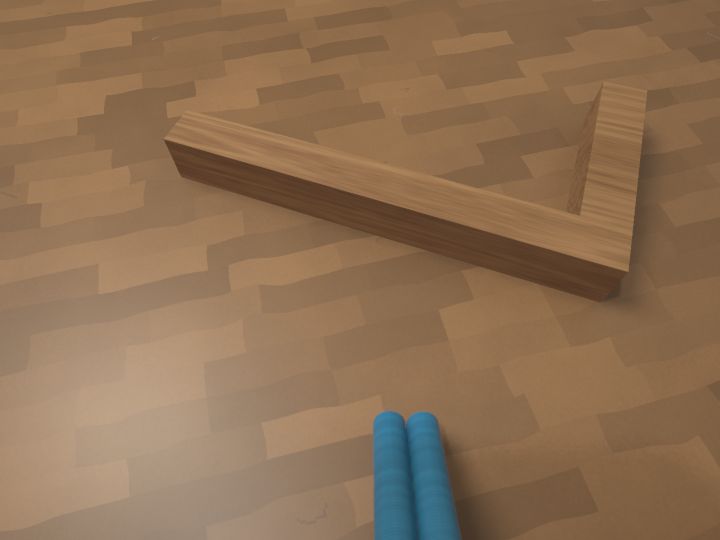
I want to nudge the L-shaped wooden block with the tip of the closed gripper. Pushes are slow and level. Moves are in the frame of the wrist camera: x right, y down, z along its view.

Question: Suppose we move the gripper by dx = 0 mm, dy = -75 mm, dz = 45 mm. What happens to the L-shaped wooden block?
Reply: It slides, and turns clockwise by about 20° (seen from above).

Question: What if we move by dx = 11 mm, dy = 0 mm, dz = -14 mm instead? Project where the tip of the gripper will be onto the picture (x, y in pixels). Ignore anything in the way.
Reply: (463, 442)
